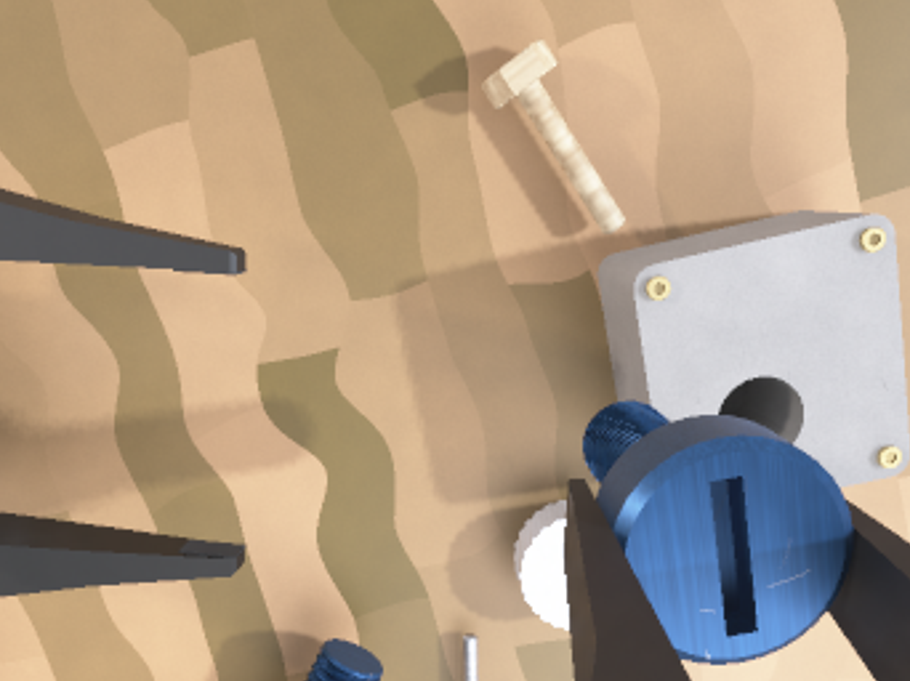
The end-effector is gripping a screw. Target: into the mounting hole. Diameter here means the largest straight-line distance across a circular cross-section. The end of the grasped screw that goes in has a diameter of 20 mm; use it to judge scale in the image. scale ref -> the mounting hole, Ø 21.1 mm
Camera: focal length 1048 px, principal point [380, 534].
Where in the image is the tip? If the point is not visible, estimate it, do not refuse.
[624, 442]

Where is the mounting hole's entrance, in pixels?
[760, 419]

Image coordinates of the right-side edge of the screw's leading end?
[665, 442]

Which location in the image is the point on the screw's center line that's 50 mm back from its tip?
[685, 507]

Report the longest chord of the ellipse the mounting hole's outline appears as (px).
91 px

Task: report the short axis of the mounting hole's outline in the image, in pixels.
80 px

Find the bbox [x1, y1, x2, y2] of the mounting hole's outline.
[717, 376, 804, 461]

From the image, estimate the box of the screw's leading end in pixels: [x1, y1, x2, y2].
[584, 402, 665, 481]

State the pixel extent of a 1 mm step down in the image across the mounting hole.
4.1

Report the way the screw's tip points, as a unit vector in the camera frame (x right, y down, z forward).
[0.00, -0.31, 0.95]

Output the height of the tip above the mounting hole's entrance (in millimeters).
20.6 mm

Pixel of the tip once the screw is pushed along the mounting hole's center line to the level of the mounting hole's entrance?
[606, 422]

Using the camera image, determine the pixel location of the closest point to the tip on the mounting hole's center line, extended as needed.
[791, 438]
